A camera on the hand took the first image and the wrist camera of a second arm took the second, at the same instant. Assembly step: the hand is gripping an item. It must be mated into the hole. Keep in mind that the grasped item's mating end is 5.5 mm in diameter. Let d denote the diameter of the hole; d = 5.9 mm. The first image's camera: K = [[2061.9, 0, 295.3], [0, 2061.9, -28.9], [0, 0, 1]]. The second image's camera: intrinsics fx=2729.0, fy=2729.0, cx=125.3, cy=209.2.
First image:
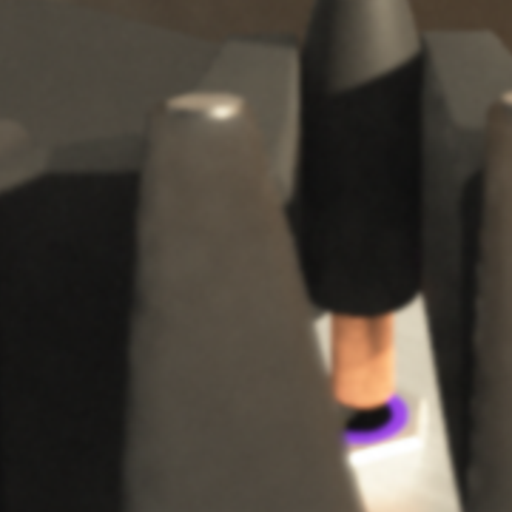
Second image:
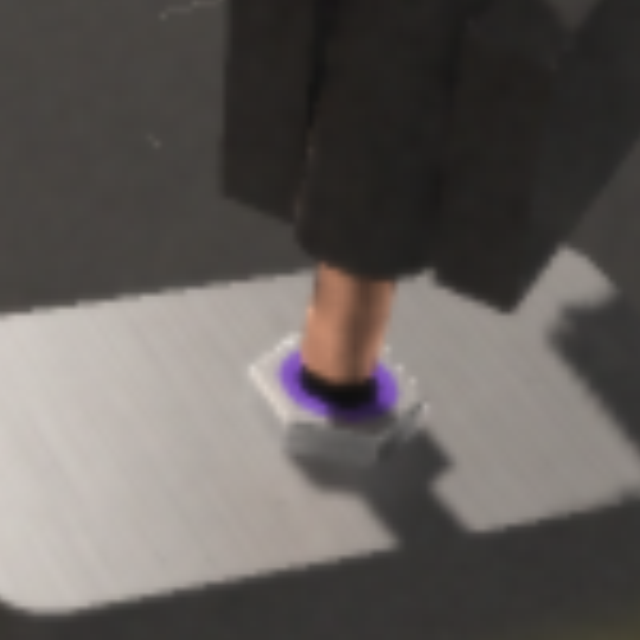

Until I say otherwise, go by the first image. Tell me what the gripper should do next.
It's lined up and straight, so guide it straight in.
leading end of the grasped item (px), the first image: [362, 395]
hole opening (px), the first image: [359, 414]
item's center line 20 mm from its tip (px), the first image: [361, 191]
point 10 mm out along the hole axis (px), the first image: [358, 315]
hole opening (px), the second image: [338, 383]
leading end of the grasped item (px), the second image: [336, 366]
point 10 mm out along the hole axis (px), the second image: [365, 266]
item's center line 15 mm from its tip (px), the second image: [377, 188]
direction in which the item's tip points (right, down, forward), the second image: [-0.14, 0.82, 0.55]
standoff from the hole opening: 2 mm
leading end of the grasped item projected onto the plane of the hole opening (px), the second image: [332, 384]
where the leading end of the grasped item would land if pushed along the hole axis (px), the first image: [362, 411]
